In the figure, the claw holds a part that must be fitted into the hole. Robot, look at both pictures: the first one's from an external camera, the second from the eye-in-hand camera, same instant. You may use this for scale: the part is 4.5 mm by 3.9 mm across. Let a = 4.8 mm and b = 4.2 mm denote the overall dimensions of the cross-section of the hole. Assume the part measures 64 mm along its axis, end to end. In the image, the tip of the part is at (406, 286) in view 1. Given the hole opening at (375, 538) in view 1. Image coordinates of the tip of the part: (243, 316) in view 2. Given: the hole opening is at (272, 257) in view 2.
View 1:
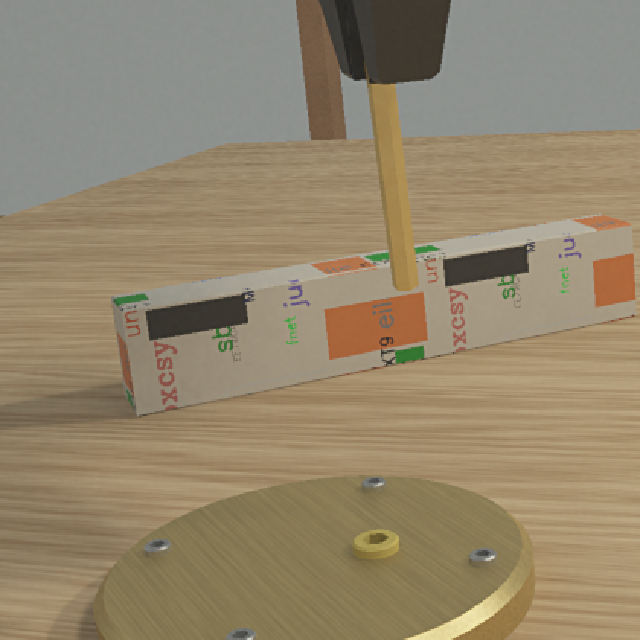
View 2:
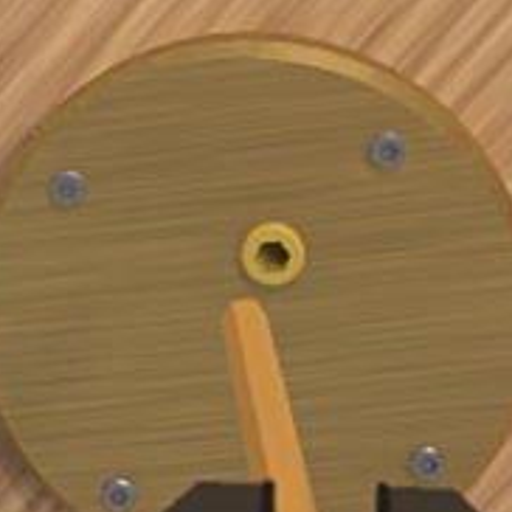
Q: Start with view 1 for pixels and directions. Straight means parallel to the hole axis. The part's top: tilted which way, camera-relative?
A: Toward the camera.
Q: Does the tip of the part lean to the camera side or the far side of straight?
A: It leans to the far side, by 11°.
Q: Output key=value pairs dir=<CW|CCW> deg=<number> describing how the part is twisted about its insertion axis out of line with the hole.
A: dir=CW deg=8
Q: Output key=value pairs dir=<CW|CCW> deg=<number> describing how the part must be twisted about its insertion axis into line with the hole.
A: dir=CCW deg=8
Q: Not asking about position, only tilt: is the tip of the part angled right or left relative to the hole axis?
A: Right
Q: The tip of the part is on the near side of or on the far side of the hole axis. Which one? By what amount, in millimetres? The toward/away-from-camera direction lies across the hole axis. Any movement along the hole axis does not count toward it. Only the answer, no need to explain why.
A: Far side, 4 mm
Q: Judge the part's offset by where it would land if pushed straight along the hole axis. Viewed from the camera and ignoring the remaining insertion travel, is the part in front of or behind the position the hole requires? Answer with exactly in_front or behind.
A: behind
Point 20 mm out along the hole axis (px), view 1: (363, 430)
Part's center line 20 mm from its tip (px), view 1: (392, 175)
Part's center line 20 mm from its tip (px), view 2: (268, 428)
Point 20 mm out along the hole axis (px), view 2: (265, 320)
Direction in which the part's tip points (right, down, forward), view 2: [-0.12, -0.27, 0.96]
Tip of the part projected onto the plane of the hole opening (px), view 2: (264, 180)
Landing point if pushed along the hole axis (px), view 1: (428, 523)
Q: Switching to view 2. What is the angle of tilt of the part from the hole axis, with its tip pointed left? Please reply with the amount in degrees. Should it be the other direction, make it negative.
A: 10
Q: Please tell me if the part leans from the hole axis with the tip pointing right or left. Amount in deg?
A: Left, 10°
